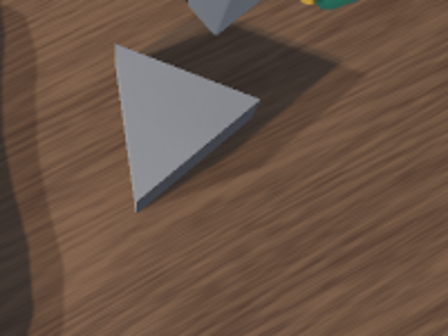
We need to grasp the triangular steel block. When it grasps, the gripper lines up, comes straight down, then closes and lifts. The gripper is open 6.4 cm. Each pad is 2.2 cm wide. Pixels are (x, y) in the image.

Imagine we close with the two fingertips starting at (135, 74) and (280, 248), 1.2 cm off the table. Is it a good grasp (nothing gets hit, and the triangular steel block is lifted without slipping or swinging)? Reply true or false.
false
